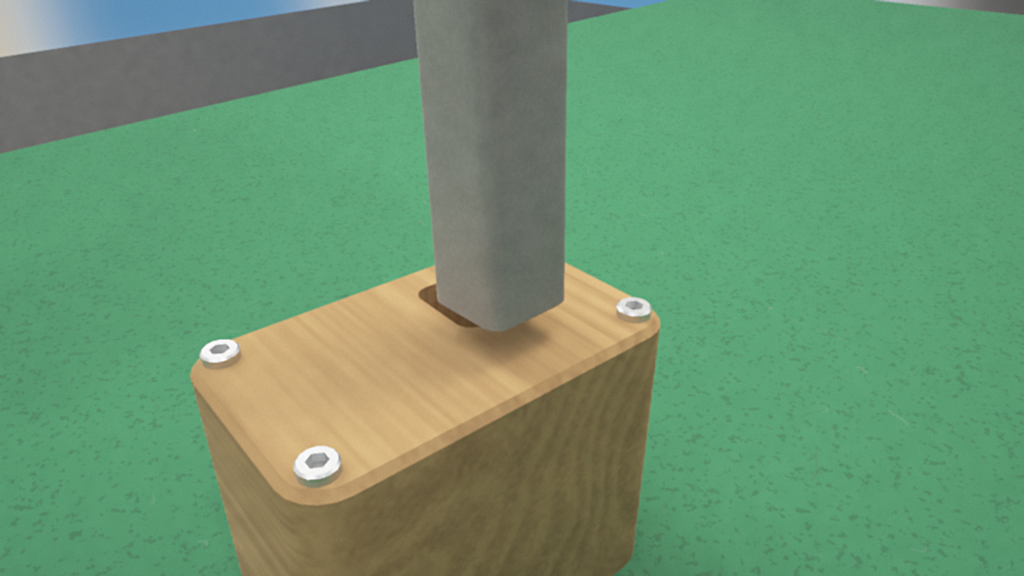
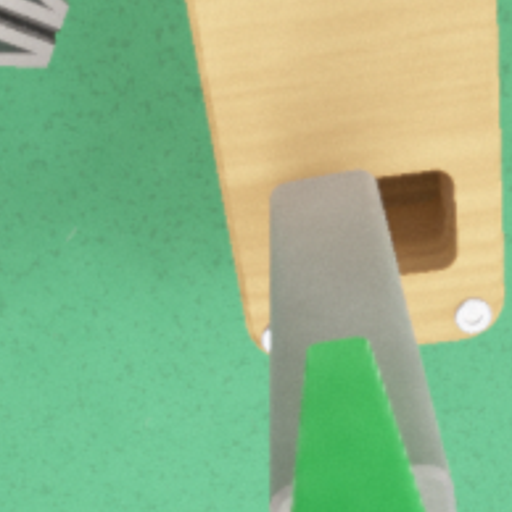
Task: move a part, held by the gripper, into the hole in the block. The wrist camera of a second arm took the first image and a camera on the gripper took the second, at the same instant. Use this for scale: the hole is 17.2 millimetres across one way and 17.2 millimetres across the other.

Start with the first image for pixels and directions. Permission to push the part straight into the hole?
Not yet. Move the part 0.41 cm to the left and 1.16 cm away from the viewer. Then slide it straight in.
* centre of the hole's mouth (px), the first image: (477, 295)
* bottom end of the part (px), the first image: (500, 301)
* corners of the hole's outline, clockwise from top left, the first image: (411, 292), (484, 264), (543, 298), (467, 332)
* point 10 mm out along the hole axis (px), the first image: (475, 246)
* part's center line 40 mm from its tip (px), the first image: (492, 51)
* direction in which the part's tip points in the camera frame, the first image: [0.03, 0.88, 0.47]
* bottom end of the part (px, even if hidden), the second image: (328, 225)
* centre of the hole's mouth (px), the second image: (402, 226)
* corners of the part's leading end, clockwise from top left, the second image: (271, 188), (369, 170), (382, 261), (288, 277)
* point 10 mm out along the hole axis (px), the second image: (407, 250)
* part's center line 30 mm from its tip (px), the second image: (338, 310)
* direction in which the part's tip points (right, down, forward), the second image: [0.00, -0.57, 0.82]
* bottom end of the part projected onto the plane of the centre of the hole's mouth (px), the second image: (327, 212)
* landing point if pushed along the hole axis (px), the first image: (501, 329)
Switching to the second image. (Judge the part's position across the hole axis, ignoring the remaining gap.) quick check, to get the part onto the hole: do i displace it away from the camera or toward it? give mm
away from the camera, 3.9 mm
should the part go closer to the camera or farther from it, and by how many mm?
farther from the camera, 3.9 mm
